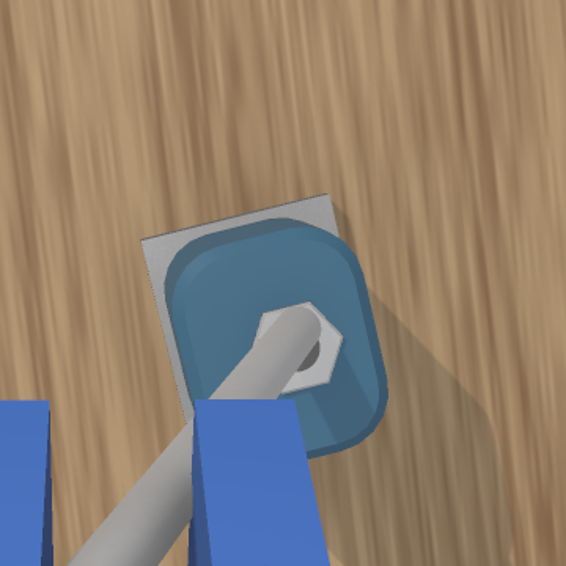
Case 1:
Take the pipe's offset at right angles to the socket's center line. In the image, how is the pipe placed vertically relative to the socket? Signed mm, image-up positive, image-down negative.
+3 mm

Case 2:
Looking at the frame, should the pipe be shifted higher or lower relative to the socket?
Lower

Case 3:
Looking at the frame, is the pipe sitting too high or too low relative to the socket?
Too high

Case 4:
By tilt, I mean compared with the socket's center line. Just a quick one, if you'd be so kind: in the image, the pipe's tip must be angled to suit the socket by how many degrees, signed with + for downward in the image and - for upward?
+7.6°

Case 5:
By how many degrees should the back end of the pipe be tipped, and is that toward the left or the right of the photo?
19.5°, toward the right.

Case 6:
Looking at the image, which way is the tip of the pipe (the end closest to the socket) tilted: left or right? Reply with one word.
right

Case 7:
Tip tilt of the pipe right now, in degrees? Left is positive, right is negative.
-19.5°
